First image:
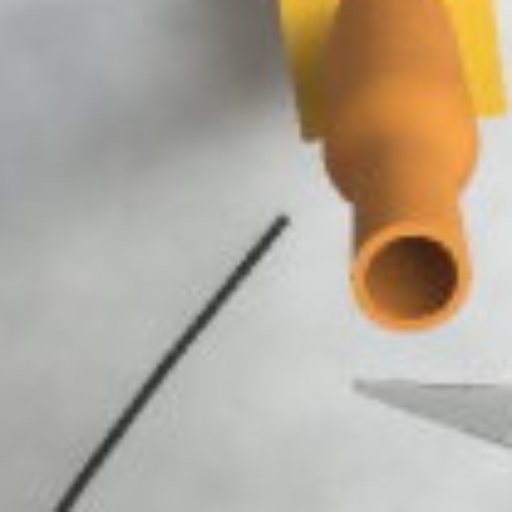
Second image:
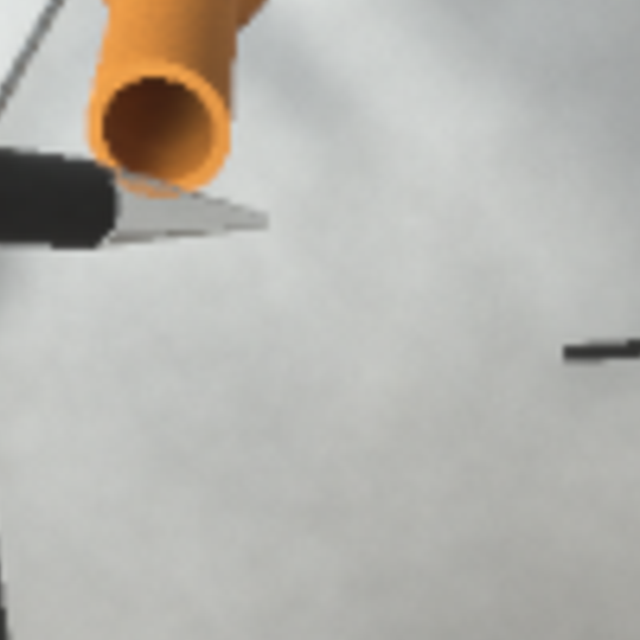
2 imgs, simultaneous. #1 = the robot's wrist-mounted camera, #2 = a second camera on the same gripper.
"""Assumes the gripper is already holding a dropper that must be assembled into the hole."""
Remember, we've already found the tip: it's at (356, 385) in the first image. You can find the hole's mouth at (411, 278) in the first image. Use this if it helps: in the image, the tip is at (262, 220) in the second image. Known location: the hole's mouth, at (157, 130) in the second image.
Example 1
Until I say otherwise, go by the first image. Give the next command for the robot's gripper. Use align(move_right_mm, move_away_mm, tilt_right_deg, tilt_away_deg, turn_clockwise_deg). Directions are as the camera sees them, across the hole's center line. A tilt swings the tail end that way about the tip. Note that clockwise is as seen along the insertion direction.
align(7.3, -9.2, -31, 16, 0)
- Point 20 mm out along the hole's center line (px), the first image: (416, 340)
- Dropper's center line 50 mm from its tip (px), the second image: (18, 197)
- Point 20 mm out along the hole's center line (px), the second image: (146, 213)
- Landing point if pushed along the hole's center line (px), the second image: (263, 171)
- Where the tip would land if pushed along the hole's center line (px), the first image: (356, 347)
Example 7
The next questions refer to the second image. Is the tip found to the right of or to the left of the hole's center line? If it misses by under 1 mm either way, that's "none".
Right
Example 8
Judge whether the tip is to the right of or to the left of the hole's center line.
Right
